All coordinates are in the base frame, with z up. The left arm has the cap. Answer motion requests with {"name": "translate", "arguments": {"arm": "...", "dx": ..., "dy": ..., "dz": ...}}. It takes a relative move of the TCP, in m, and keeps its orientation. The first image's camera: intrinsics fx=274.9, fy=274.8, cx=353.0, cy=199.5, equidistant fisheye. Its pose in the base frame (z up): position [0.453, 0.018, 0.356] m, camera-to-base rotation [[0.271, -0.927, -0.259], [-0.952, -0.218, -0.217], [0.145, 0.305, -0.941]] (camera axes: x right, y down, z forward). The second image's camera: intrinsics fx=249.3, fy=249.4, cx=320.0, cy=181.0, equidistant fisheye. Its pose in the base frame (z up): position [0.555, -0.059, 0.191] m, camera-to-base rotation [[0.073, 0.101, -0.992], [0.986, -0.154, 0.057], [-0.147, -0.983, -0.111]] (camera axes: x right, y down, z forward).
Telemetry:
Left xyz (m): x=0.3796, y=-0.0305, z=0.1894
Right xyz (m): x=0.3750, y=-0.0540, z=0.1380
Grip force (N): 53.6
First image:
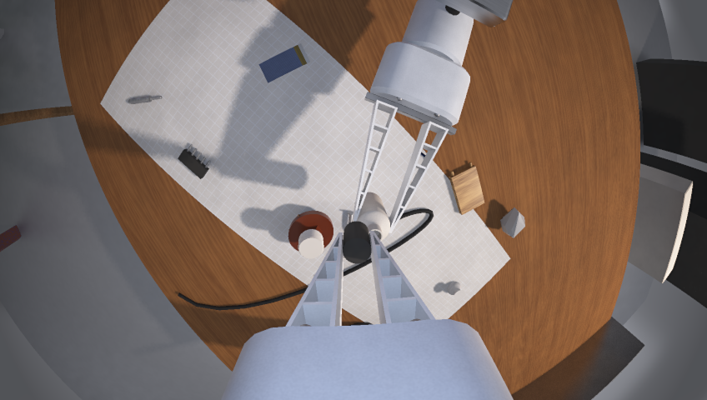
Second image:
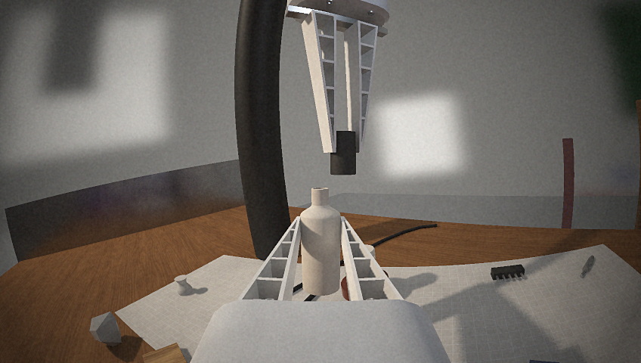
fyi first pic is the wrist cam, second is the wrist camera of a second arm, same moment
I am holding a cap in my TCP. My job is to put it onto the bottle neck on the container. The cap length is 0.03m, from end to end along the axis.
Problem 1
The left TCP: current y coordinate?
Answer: -0.0305 m
